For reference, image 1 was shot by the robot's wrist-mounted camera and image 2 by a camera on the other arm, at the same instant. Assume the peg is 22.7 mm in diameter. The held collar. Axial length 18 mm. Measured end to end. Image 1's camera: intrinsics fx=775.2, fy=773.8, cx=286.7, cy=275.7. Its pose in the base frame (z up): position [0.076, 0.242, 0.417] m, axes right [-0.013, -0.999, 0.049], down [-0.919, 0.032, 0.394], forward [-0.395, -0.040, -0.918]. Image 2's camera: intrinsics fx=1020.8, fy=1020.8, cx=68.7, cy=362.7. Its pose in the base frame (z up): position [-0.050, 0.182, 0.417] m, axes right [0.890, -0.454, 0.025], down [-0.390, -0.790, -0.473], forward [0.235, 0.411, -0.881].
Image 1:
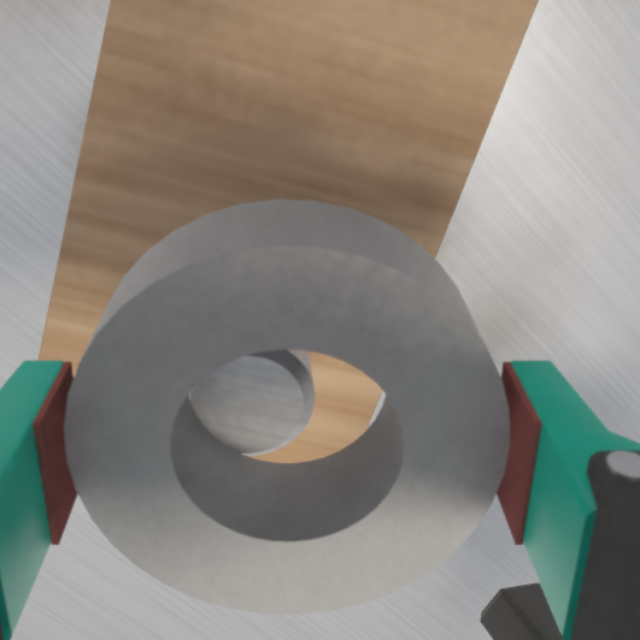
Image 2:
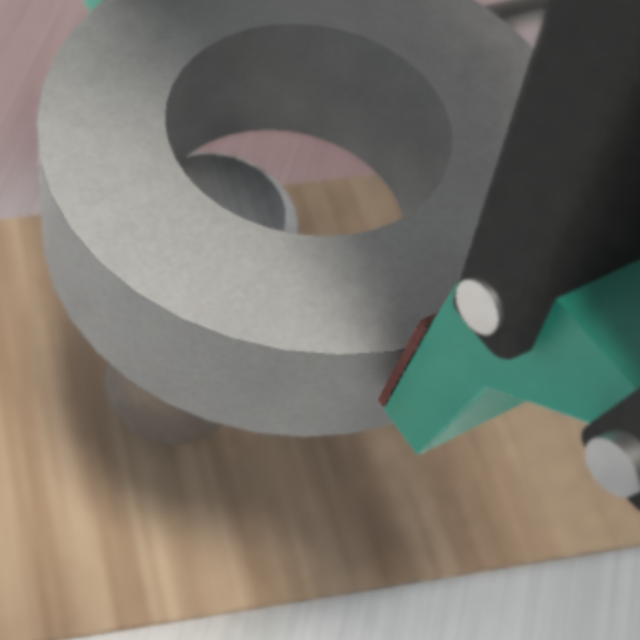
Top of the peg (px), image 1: [246, 406]
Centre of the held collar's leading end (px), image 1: [287, 380]
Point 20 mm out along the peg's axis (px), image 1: [247, 484]
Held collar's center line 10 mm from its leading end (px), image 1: [287, 416]
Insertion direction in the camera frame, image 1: [-0.05, -0.39, 0.92]
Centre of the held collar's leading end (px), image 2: [279, 224]
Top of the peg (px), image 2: [214, 209]
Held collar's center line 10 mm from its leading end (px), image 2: [293, 171]
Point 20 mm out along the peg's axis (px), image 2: [241, 103]
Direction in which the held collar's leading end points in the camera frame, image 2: [0.01, 0.51, 0.86]
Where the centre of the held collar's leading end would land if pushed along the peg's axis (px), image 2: [276, 231]
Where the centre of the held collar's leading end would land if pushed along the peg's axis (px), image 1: [286, 375]

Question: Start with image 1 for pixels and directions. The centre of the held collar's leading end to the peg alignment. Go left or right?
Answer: Left

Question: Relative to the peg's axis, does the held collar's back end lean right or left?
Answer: Left

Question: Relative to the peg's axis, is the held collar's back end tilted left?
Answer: Yes

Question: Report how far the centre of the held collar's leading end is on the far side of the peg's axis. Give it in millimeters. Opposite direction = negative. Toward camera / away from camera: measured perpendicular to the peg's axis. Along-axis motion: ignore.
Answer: -5.4

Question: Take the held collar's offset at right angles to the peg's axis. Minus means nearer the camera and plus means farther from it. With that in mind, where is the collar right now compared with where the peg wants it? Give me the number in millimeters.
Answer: -5.4 mm

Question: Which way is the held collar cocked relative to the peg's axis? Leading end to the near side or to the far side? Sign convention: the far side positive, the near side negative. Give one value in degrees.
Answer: -1

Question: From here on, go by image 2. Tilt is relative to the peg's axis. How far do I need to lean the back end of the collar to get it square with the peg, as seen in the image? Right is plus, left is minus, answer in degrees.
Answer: 2°

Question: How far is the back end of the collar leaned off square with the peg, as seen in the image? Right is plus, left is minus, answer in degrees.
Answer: -2°
